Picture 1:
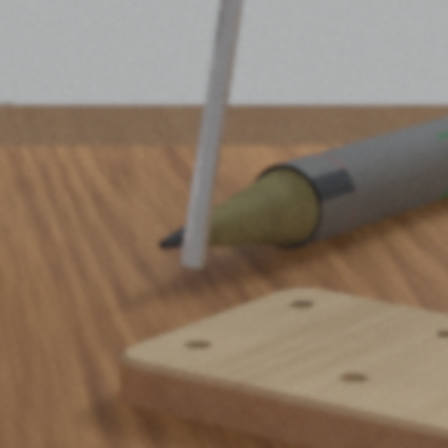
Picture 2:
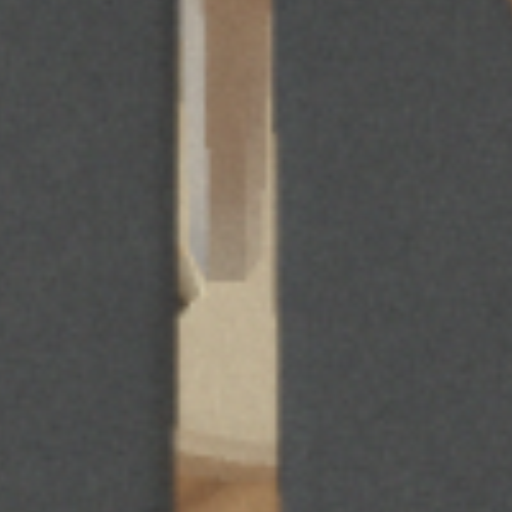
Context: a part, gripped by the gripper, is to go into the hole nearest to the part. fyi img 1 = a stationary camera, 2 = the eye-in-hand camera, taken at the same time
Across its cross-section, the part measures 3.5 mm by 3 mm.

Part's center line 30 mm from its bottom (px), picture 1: (221, 67)
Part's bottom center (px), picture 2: (226, 252)
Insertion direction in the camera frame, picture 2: [-0.19, 0.27, 0.94]
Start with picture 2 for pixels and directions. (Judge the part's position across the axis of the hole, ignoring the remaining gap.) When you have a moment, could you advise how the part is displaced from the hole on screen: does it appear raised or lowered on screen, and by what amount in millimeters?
Lowered, 0.8 mm
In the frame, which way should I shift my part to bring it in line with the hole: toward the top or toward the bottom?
top
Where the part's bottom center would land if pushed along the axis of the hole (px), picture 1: (189, 345)
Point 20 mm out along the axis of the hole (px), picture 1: (200, 214)
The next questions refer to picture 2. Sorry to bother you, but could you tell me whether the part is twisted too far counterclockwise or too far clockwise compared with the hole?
Counterclockwise
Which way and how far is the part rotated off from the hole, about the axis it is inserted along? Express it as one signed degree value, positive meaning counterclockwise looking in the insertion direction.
+9°
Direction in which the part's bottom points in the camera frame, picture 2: [0.01, 0.31, 0.95]
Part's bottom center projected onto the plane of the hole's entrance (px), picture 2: (178, 299)
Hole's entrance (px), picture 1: (197, 344)
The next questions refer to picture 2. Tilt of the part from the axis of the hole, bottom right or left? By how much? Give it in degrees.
Right, 12°
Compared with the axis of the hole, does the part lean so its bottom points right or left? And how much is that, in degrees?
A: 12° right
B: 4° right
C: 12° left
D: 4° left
A
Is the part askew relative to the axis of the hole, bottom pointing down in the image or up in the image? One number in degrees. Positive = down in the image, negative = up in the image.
2
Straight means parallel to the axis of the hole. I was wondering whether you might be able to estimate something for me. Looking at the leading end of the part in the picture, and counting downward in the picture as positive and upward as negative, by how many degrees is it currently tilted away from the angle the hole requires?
+2°
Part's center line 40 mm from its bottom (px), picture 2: (226, 19)
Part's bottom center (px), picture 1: (191, 267)
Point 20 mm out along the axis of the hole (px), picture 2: (239, 202)
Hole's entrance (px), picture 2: (159, 283)
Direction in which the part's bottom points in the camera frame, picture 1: [-0.15, 0.99, 0.00]
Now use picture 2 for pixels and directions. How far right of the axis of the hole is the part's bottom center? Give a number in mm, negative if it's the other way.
1.0
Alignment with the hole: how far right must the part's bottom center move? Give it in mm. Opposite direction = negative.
-1.0
